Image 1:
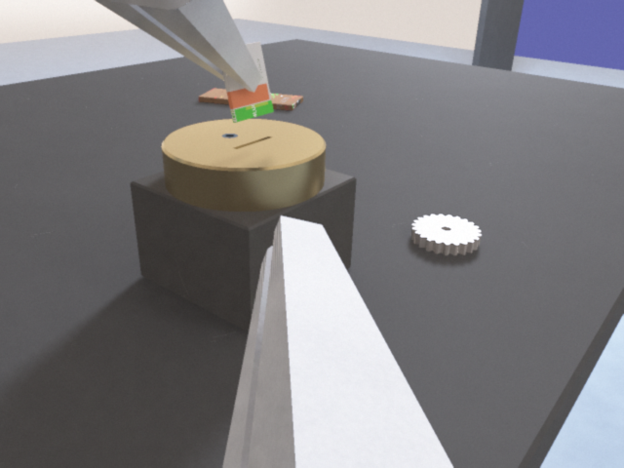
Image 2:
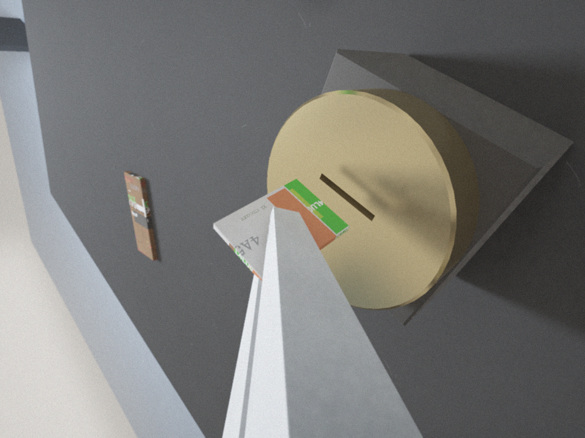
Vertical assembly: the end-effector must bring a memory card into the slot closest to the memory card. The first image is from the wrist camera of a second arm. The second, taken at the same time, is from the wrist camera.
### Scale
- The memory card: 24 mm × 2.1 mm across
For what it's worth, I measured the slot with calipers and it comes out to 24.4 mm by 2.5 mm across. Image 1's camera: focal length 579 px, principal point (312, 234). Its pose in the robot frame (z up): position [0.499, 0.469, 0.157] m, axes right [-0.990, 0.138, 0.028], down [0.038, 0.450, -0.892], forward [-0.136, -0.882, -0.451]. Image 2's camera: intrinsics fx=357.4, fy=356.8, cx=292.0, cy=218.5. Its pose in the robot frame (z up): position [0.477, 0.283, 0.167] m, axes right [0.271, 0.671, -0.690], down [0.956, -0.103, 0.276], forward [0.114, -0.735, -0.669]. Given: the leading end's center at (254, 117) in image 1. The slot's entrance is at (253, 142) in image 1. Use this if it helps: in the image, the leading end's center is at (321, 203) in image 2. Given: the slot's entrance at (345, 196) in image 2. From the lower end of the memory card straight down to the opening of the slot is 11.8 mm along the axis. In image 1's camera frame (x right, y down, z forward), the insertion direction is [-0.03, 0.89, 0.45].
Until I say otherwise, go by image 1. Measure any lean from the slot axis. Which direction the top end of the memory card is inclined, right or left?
It is inclined to the left.
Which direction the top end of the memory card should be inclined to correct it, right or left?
It should be inclined to the right.
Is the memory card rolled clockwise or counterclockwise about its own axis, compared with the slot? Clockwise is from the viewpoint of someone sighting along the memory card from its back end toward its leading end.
Clockwise
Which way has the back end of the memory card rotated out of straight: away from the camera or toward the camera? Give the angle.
Away from the camera, 10°
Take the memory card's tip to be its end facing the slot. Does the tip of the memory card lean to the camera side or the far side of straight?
It leans to the camera side, by 10°.
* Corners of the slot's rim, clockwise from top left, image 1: (232, 148), (268, 136), (272, 137), (236, 149)
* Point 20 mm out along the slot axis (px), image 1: (252, 99)
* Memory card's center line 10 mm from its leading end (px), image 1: (249, 95)
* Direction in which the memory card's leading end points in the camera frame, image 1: [0.17, 0.94, 0.30]
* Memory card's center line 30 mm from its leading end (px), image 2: (244, 251)
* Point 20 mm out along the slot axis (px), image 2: (306, 212)
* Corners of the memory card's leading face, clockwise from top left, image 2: (296, 178), (350, 226), (348, 230), (295, 182)
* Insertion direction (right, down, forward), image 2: [0.69, -0.28, 0.67]
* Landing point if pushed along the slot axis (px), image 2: (344, 194)
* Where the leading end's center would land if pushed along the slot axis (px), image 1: (254, 142)
